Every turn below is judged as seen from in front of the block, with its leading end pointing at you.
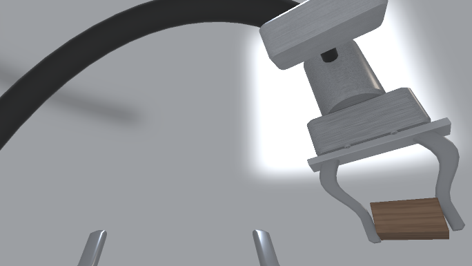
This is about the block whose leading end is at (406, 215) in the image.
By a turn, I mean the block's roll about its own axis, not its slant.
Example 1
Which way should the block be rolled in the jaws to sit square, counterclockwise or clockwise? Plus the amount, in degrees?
counterclockwise, 9 degrees
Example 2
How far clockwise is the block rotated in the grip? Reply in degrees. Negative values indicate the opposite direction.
9
